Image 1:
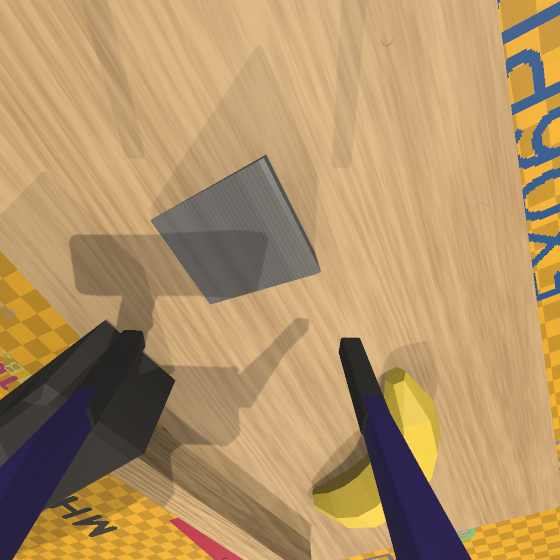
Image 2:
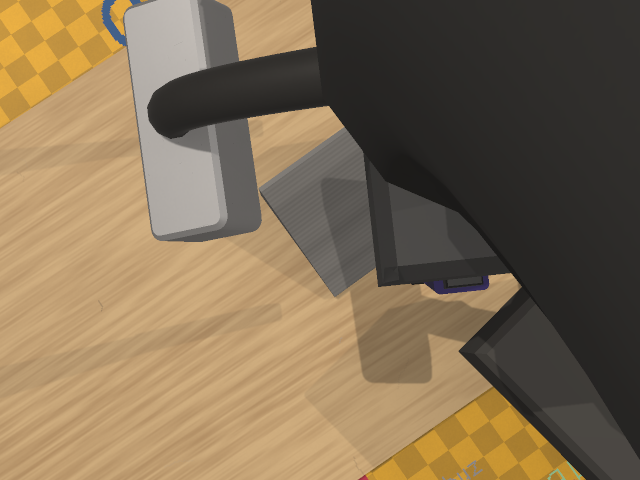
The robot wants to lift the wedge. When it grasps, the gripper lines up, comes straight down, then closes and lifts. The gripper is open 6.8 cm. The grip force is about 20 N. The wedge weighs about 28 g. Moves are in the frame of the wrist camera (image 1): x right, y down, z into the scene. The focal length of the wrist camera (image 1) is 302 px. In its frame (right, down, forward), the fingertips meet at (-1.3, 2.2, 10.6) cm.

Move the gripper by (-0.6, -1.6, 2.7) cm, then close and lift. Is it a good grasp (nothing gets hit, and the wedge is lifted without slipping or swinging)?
No.
